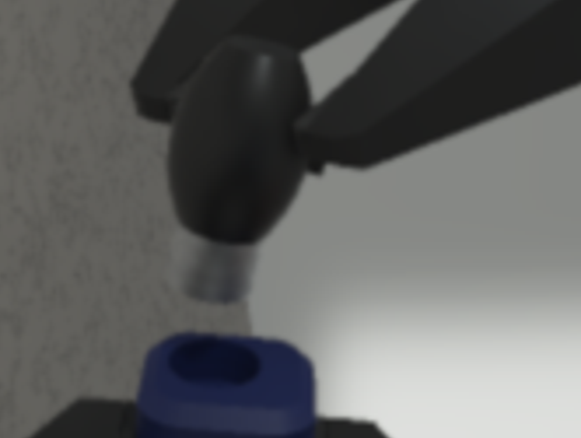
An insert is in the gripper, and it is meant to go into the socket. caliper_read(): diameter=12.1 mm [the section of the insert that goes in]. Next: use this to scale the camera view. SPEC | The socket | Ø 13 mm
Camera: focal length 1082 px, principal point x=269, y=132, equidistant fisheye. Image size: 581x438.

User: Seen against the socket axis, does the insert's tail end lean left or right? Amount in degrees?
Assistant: right, 9°

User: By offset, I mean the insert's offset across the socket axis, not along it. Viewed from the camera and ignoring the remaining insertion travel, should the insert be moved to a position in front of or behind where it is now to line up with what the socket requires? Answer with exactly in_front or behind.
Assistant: in_front

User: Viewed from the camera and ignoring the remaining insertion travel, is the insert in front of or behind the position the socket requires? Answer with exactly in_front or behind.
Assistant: behind

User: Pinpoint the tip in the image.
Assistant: x=207, y=283

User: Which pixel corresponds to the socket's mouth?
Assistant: x=214, y=362

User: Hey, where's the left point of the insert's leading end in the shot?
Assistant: x=166, y=275

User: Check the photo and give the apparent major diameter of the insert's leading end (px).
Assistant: 84 px

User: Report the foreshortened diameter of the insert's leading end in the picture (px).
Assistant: 35 px

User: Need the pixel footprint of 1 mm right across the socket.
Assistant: 7.2

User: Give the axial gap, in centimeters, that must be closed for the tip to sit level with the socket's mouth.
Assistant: 1.09 cm

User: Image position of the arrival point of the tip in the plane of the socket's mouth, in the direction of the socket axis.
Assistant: x=203, y=352

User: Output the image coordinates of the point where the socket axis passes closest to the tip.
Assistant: x=219, y=293
